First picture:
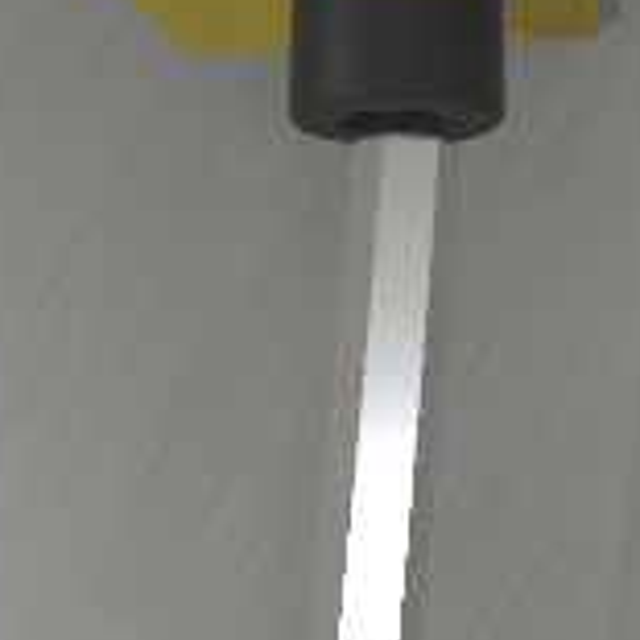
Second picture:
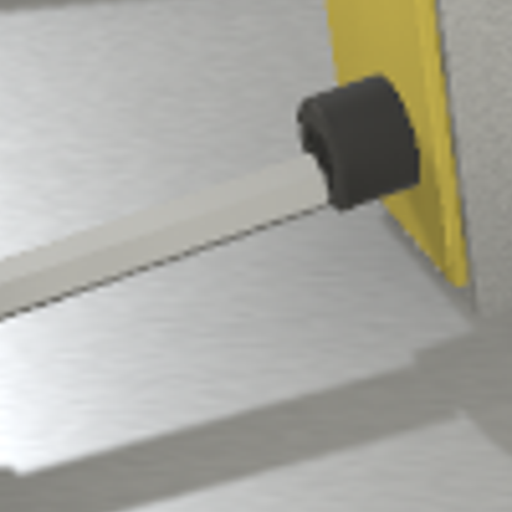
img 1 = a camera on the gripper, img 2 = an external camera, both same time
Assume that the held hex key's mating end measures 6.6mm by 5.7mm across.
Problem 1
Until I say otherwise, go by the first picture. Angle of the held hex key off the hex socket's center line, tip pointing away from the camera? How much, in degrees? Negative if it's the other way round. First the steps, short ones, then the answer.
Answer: If it were straight, the held hex key would be seen about 77° from end-on
It's seen about 81° from end-on
Its rear end leans 81 - 77 = 4° away from the camera, so its tip points towards the camera
=> -4
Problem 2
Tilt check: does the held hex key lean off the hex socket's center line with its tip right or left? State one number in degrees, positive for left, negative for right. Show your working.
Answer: Tip at (408, 140)
20 mm back along its center line: (381, 462)
If it were straight, that would be at (402, 463)
The difference has a component of 21.1 px left
At about 17.01 px/mm, that's 21.1 / 17.01 = 1.2 mm
Its rear end leans asin(1.2 / 20) = 3° that way, so its tip points right
=> -3
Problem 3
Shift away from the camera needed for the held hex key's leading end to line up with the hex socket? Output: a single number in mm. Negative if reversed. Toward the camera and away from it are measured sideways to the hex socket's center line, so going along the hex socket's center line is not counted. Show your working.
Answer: The first picture: tip at (408, 140), hex socket at (396, 124)
The second picture: tip at (321, 179), hex socket at (320, 155)
Let g be the gap along the axis, d the offset away from the first picture's camera, and s the offset to the right in the first picture
s ≈ 0.7 mm
In the first picture it looks 1.0 mm out along the axis: 0.97 g + 0.23 d = 1.0
In the second picture it looks 2.5 mm across the axis (down is positive): 0.72 d + 0.69 s = 2.5
Solving: g = 0.4 mm, d = 2.8 mm
=> -2.8
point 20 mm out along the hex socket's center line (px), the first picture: (390, 454)
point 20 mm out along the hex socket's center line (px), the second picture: (148, 214)
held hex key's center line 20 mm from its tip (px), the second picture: (146, 239)
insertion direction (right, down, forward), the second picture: [0.88, -0.29, 0.37]
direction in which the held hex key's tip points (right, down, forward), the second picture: [0.91, -0.30, 0.29]
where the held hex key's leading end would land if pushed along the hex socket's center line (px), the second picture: (324, 178)
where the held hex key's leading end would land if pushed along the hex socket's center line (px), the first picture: (408, 134)
